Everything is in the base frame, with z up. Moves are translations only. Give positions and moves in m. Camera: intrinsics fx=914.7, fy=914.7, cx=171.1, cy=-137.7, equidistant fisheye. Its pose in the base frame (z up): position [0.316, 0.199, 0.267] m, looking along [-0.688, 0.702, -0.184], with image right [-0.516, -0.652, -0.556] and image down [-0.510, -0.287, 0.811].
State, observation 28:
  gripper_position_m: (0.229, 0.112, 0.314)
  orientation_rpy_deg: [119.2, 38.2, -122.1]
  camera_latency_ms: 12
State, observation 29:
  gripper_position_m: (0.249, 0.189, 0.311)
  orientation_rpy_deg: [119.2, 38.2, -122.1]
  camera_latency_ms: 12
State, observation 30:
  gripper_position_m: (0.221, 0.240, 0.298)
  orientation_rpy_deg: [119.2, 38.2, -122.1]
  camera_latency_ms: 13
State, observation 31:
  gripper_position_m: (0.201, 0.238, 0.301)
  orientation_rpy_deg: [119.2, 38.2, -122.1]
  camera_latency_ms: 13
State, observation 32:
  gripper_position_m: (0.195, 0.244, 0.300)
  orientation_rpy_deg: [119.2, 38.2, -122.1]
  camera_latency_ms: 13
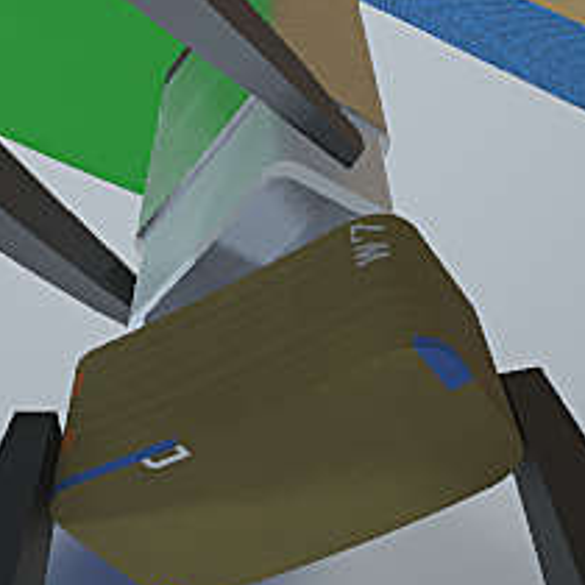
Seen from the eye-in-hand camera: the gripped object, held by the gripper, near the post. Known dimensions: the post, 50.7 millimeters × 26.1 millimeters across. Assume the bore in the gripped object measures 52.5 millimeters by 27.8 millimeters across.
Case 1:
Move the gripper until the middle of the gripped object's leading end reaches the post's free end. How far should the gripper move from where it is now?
(-0.019, 0.019, -0.004)
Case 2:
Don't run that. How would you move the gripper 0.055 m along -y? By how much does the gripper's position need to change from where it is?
(0.000, -0.055, 0.000)
